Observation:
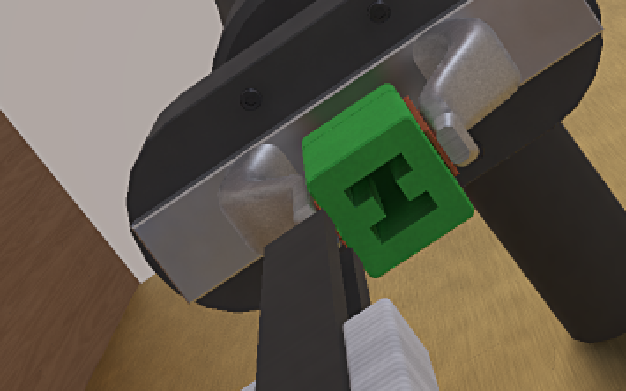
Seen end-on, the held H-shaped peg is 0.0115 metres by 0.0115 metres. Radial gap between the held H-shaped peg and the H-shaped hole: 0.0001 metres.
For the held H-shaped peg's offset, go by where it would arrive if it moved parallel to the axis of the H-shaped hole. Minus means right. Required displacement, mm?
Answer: -14.6 mm

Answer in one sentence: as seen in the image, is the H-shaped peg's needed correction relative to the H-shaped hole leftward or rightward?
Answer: Its needed correction is rightward.

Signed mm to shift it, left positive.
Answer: -14.6 mm

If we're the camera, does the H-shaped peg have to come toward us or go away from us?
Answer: toward us

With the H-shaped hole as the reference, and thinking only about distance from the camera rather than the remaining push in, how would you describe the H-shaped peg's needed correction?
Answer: Closer to the camera

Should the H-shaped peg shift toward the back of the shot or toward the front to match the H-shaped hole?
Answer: Toward the front
